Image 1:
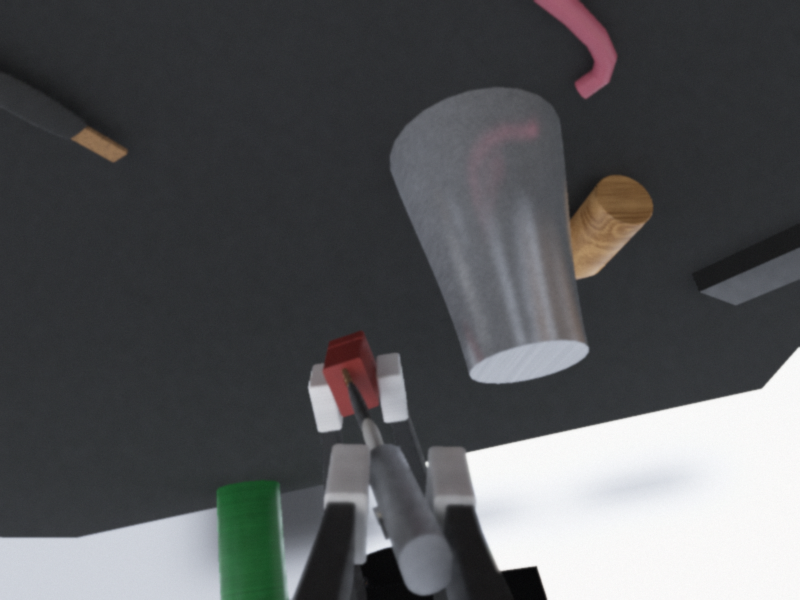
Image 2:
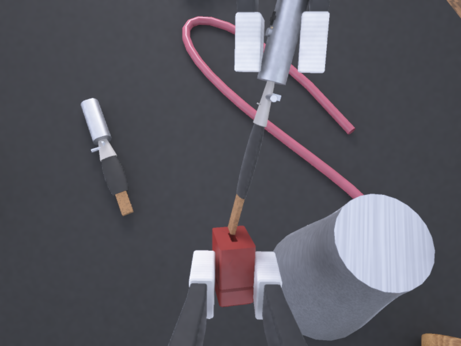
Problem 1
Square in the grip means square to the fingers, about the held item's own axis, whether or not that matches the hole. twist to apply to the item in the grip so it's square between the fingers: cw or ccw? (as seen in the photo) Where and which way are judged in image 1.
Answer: cw
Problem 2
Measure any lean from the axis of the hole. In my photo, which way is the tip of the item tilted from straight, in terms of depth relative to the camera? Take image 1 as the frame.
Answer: Away from the camera
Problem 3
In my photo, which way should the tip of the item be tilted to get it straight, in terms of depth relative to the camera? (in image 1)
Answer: Toward the camera
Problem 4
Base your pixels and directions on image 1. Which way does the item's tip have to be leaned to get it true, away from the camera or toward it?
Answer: Toward
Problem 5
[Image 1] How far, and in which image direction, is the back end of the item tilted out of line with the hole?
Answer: 12° to the right
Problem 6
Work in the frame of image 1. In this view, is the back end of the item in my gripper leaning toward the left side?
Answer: No
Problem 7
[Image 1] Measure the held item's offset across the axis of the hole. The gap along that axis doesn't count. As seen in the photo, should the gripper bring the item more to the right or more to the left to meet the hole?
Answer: It should bring it more to the right.
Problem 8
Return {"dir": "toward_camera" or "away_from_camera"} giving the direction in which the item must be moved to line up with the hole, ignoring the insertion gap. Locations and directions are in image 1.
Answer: {"dir": "away_from_camera"}
